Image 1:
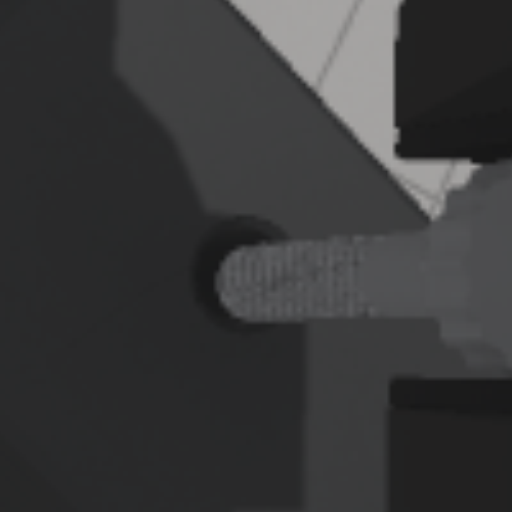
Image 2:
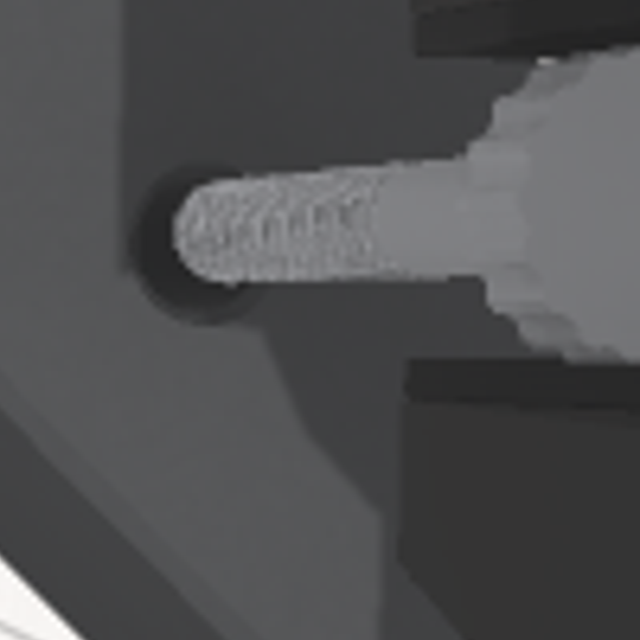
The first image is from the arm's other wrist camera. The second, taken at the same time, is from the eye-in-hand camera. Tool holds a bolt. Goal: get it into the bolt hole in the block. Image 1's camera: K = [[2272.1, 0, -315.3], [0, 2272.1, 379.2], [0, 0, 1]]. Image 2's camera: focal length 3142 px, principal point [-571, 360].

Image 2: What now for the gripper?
It's lined up and straight, so push it straight in.
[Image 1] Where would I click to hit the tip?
[249, 282]
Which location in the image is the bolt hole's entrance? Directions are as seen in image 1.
[245, 274]
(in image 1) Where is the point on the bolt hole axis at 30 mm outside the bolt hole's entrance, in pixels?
[493, 259]
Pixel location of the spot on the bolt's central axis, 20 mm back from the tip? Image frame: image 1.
[404, 275]
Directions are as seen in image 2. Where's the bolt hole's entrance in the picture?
[205, 243]
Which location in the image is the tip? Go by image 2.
[220, 231]
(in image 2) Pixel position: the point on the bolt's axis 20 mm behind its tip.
[435, 218]
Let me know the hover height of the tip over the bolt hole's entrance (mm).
1.1
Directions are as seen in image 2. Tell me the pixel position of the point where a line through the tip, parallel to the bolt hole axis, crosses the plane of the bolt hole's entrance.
[210, 232]
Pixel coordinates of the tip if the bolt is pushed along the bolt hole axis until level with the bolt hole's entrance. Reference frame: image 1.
[242, 283]
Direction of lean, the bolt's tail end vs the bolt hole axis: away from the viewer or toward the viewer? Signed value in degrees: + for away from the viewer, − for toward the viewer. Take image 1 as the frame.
0
